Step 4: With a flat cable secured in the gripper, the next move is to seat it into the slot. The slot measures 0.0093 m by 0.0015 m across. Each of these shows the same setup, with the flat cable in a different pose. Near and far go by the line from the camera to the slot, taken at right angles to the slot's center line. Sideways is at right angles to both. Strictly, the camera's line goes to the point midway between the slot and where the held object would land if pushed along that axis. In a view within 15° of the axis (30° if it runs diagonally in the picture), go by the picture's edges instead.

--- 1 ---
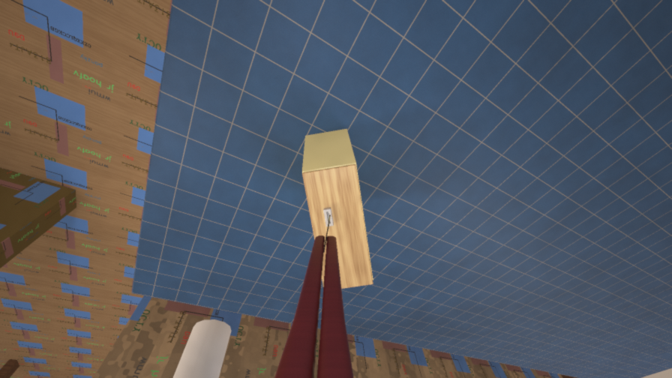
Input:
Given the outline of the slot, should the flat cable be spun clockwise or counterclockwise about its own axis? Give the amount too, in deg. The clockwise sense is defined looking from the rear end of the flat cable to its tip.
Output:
17 deg counterclockwise
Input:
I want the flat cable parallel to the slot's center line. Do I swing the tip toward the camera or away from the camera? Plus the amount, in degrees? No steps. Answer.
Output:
2 deg away
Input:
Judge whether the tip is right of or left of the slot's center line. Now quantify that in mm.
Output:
0.8 mm right
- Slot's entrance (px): (328, 217)

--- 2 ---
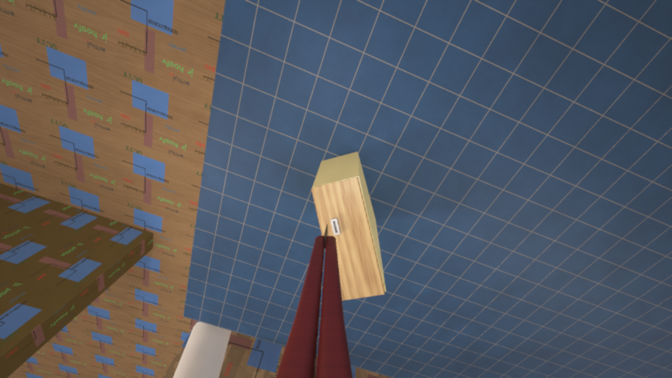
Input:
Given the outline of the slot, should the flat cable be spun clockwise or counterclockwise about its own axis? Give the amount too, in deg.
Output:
12 deg counterclockwise
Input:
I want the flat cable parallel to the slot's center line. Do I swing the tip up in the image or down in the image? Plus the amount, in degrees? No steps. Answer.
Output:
3 deg up
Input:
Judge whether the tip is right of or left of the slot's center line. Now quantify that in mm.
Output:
0.9 mm left
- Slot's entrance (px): (335, 226)

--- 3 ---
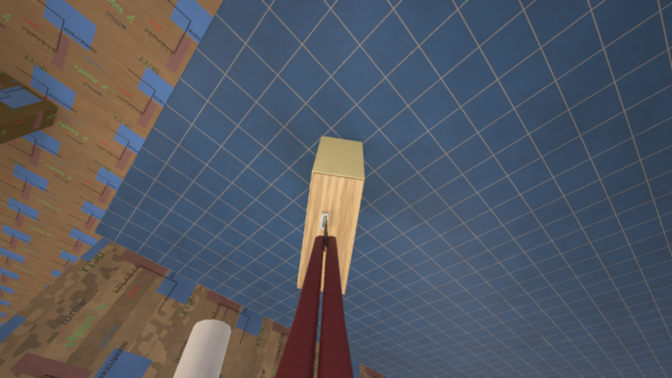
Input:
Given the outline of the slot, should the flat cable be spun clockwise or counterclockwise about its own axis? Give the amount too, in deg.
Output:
2 deg counterclockwise
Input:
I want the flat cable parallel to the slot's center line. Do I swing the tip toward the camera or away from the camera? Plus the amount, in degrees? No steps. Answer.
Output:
0 deg
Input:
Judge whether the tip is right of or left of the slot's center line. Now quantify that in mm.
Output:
0.9 mm right
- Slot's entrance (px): (323, 221)

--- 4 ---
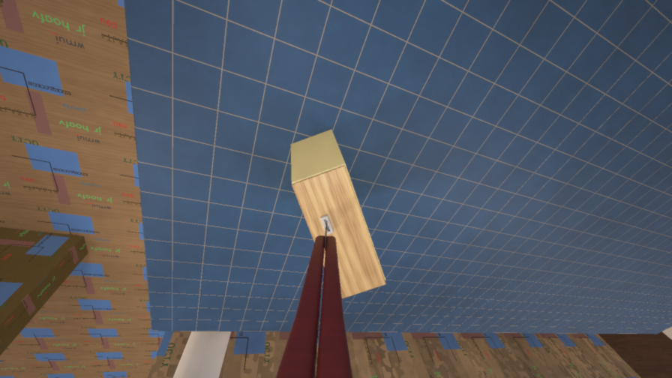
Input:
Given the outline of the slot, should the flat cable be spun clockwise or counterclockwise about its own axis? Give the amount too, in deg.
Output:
21 deg counterclockwise
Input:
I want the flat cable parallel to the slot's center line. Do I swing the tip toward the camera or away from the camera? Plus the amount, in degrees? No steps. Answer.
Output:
7 deg toward
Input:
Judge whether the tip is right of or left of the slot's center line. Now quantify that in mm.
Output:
0.2 mm left
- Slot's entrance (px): (327, 225)

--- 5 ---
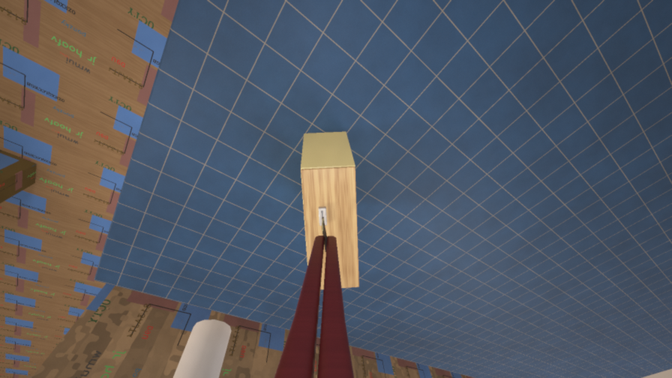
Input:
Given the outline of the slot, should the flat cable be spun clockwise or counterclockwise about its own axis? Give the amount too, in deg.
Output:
6 deg counterclockwise
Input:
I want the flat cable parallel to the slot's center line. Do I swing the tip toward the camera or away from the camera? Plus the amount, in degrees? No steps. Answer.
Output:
0 deg
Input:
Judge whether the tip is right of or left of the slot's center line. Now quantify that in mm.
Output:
0.2 mm left
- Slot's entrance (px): (322, 216)

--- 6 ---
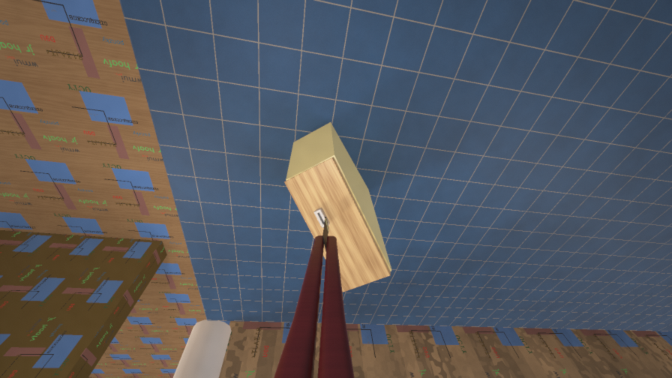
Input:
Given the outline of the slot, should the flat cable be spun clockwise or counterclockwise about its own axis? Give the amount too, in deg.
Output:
14 deg counterclockwise
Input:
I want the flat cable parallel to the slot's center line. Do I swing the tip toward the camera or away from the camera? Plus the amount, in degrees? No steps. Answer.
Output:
7 deg toward
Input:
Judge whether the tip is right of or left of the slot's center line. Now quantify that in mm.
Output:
4.9 mm right
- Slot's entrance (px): (321, 218)

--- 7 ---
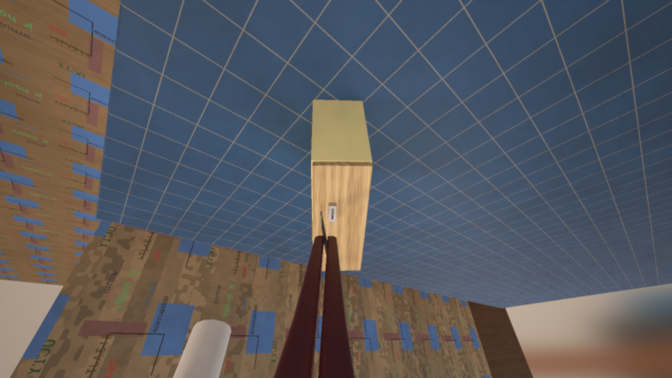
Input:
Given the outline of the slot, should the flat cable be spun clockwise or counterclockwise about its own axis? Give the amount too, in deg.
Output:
1 deg counterclockwise
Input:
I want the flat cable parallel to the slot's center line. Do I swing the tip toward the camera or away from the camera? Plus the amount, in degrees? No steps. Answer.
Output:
11 deg toward
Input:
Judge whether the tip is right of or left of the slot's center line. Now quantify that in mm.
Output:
8.2 mm left
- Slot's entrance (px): (332, 214)

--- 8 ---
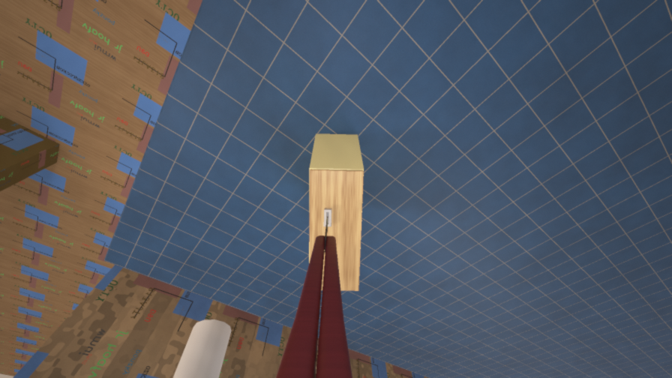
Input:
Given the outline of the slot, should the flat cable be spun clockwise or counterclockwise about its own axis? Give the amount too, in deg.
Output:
0 deg
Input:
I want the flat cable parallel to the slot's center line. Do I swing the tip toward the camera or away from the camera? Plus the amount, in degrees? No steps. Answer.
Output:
0 deg
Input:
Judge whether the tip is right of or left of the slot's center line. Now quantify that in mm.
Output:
0.0 mm
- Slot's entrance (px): (327, 218)
